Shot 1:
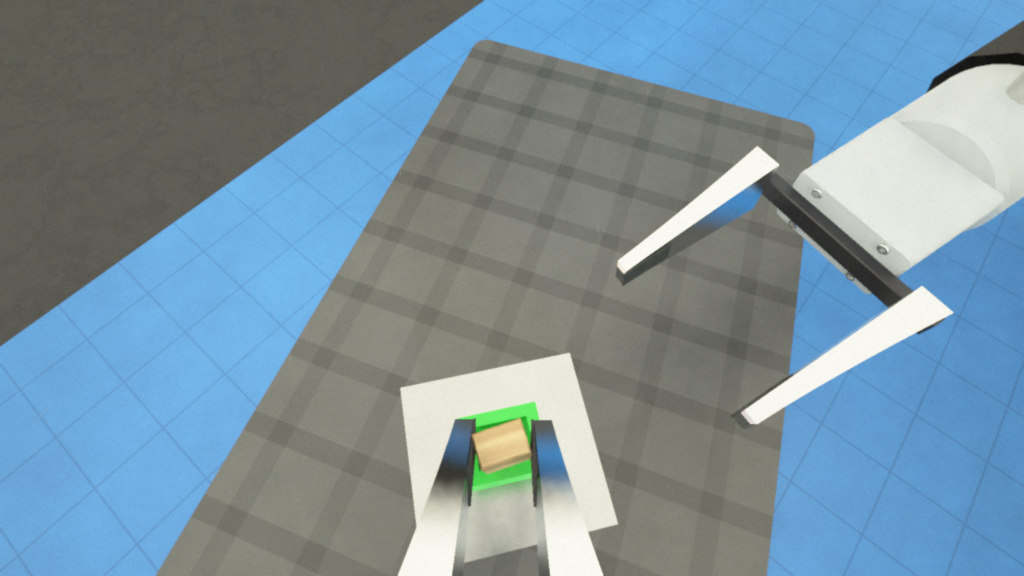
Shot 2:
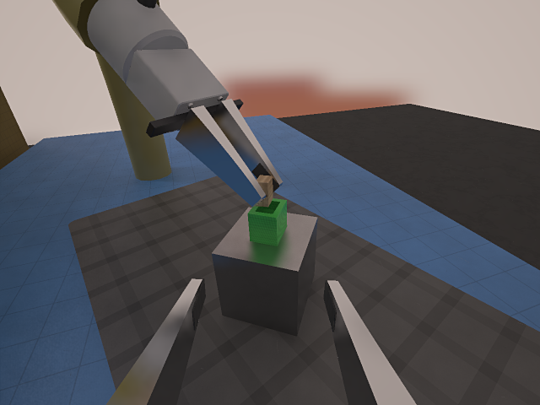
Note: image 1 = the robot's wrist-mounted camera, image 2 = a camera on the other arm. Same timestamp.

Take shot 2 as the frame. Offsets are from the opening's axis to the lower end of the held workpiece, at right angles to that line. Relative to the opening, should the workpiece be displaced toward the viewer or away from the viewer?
Toward the viewer
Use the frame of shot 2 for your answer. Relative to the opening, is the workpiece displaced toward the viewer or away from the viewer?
Away from the viewer
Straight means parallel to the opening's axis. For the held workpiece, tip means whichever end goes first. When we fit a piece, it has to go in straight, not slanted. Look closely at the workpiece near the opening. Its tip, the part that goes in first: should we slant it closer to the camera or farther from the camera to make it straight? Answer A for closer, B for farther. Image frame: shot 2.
B
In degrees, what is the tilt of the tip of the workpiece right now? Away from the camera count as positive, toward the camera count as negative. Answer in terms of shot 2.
-4°
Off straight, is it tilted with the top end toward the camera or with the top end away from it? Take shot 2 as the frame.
Top away
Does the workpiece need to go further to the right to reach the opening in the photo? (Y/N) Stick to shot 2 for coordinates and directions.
Y
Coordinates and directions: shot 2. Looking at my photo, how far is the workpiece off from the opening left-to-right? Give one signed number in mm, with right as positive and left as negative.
-3 mm
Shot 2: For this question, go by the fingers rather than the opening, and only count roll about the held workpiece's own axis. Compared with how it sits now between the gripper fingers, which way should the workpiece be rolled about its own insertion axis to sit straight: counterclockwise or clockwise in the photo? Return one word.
clockwise
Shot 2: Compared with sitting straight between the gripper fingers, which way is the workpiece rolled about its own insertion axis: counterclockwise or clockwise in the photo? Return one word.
counterclockwise
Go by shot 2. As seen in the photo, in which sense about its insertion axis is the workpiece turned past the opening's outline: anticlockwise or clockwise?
anticlockwise
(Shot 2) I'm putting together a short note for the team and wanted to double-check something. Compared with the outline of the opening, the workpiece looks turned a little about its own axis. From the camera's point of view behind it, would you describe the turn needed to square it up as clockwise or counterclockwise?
Clockwise
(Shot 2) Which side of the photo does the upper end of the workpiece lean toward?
The right.
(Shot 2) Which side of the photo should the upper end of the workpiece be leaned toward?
The left.
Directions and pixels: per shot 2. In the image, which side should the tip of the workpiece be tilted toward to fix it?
Right
